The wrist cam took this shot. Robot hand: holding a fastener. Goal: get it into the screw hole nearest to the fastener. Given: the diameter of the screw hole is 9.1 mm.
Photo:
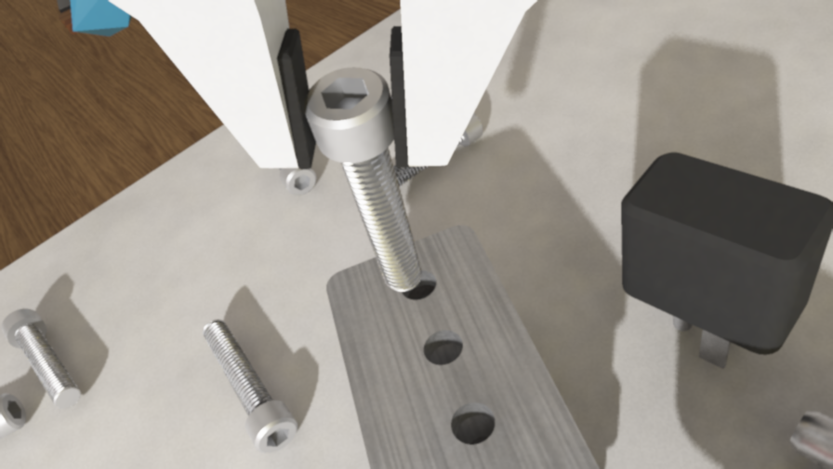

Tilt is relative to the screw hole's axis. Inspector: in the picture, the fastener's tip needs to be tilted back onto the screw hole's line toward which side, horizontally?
Right
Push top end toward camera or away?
away
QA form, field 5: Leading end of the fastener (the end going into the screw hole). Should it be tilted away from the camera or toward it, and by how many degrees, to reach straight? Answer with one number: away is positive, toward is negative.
-8.9°
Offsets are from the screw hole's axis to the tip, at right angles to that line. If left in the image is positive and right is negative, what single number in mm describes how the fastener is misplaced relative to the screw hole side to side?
+2.2 mm
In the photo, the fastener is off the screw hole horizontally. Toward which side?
The left side
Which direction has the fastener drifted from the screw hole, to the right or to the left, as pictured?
It has drifted to the left.
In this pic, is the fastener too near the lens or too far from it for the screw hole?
Too far
